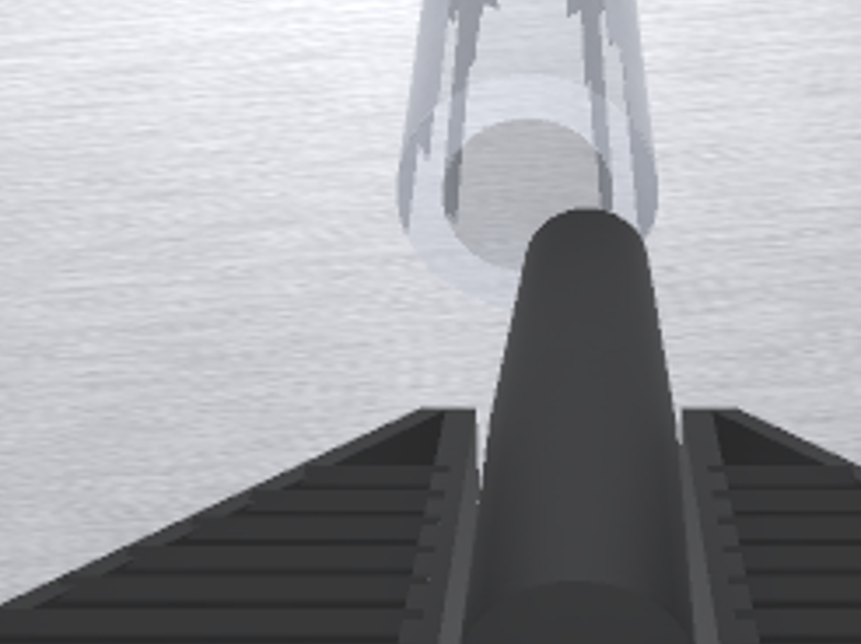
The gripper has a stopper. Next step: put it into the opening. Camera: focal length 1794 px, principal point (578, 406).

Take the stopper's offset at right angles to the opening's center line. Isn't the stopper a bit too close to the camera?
No
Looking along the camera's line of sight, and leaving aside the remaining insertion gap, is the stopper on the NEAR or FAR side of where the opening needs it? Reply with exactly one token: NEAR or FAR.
FAR
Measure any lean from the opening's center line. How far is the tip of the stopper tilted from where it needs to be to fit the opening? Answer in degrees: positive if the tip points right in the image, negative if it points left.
+2°
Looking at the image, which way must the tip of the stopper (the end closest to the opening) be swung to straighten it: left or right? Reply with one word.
left
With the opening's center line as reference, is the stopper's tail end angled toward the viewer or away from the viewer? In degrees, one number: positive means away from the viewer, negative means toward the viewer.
-2
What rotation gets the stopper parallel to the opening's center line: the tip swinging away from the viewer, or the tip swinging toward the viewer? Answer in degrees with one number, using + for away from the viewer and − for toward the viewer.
-2
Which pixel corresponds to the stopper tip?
(586, 263)
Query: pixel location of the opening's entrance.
(527, 196)
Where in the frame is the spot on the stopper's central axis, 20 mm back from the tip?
(583, 422)
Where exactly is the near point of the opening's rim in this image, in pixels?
(525, 118)
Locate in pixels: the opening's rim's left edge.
(442, 198)
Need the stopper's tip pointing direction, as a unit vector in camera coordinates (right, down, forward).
[0.01, -0.54, 0.84]
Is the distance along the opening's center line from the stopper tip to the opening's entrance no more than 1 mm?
yes
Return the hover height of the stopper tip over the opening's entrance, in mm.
0.3
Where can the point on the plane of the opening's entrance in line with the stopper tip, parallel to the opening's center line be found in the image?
(586, 261)
